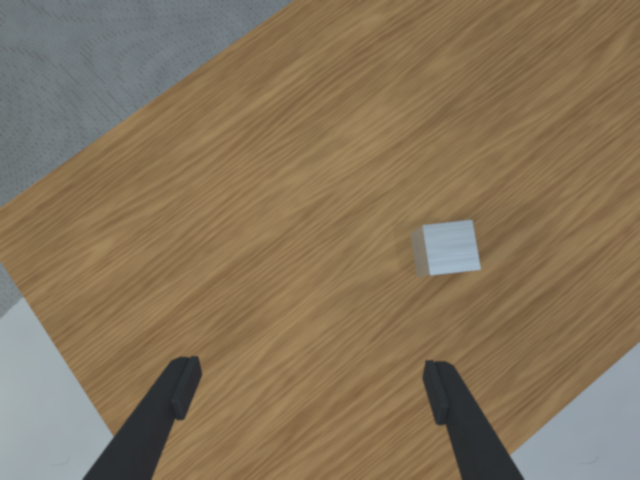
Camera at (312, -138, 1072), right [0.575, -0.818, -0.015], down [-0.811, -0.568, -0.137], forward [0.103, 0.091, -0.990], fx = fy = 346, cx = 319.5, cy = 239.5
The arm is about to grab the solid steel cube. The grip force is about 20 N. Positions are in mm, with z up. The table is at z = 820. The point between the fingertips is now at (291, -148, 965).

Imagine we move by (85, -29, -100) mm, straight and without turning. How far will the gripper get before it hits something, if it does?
All the way
